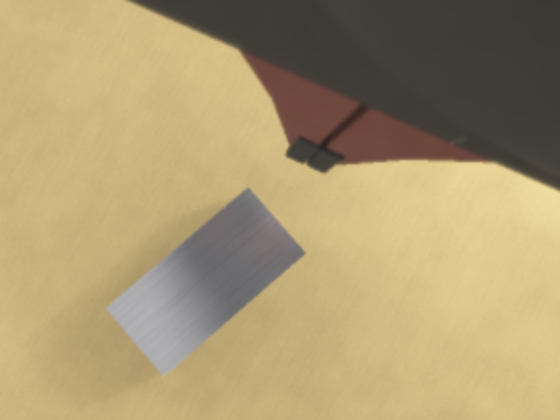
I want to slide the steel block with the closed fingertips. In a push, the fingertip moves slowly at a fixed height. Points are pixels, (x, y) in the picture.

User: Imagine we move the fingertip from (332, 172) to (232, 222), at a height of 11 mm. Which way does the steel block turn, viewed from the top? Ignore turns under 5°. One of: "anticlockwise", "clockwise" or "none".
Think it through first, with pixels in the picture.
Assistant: In the picture, it goes mostly left.
The center of mass is at (204, 281).
The push's line passes above the center of mass.
Pushing left, above the center of mass, turns it counterclockwise.
Answer: anticlockwise
